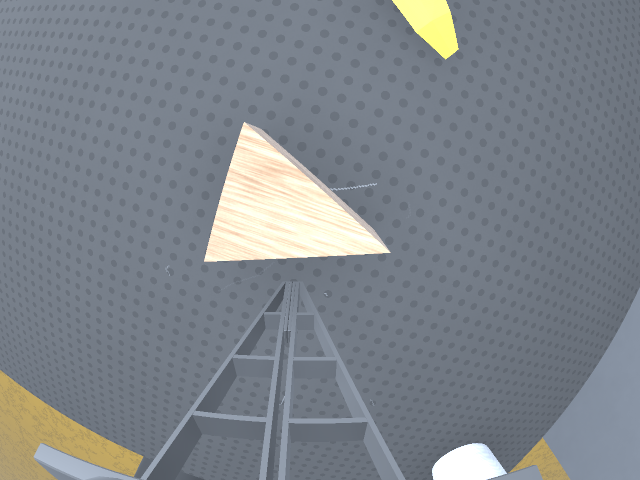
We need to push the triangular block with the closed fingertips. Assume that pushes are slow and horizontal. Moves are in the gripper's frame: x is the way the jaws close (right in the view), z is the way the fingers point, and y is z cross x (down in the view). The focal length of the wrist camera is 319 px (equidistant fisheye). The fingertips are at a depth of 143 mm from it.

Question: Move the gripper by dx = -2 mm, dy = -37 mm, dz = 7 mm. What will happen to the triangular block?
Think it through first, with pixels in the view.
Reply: The push goes from (292, 287) to (285, 205).
In the view, it goes mostly up.
The center of mass is at (283, 205). Projected to the push's height, it's at (285, 201).
The push's line passes through the center of mass.
Pushing up, through the center of mass, slides it with almost no turn.
Answer: It slides along with almost no turn.

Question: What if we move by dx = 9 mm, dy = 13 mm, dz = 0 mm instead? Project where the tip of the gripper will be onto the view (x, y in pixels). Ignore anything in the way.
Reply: (313, 309)

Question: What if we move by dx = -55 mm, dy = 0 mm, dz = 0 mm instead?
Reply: (180, 284)
